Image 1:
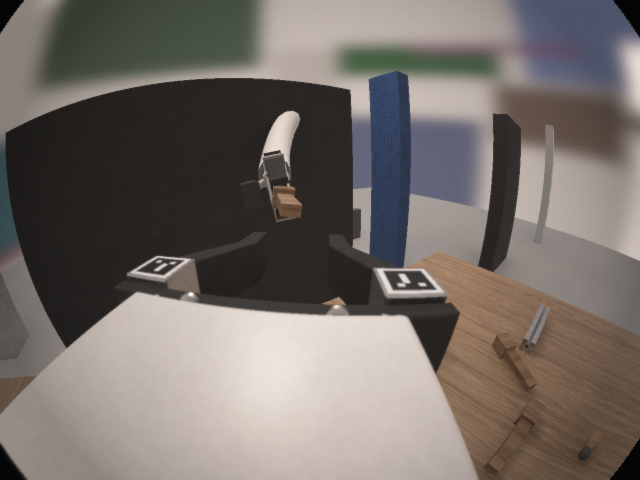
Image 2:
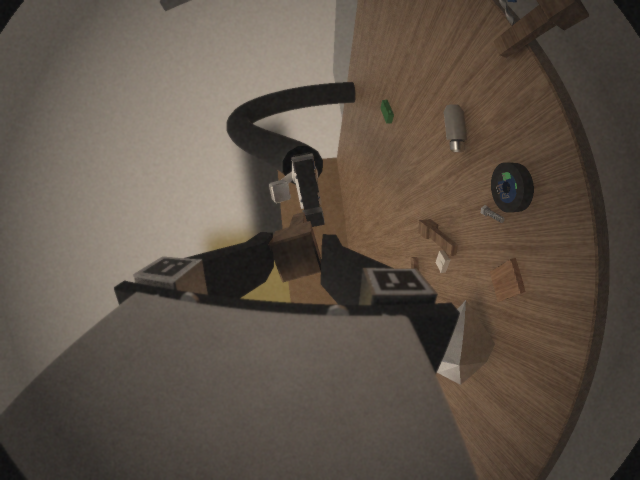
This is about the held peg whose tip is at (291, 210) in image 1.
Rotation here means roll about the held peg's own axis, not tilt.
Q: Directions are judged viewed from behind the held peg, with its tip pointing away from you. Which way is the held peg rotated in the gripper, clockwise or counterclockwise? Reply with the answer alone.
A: Counterclockwise

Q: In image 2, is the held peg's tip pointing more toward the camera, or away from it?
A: Away

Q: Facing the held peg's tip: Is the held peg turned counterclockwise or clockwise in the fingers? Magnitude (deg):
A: Clockwise, 17°

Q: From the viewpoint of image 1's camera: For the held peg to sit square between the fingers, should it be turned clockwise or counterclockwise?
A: Counterclockwise

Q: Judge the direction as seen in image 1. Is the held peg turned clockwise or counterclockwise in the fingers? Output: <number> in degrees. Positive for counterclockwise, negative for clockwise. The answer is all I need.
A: -17
